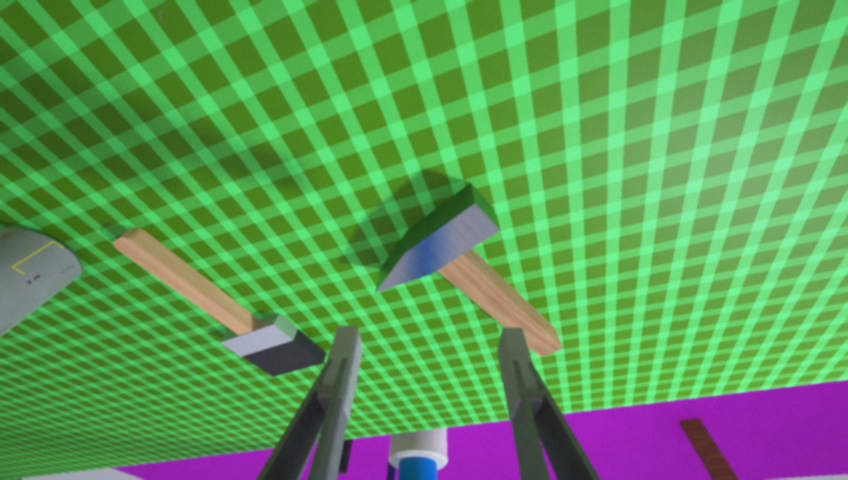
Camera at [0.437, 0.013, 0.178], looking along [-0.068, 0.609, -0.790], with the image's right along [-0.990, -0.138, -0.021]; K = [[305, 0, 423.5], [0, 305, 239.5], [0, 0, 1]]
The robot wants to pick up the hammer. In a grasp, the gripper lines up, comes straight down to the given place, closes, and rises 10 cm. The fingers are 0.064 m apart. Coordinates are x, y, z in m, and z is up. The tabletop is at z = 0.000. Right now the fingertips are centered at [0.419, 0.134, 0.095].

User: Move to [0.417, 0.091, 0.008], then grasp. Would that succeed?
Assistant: No.

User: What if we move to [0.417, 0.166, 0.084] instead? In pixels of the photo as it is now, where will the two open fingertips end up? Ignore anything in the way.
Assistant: [367, 356] and [482, 357]

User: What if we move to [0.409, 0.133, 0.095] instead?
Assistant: [382, 338] and [520, 340]

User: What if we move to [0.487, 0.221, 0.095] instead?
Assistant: [249, 408] and [351, 410]

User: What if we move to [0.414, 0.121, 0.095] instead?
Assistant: [371, 321] and [517, 323]
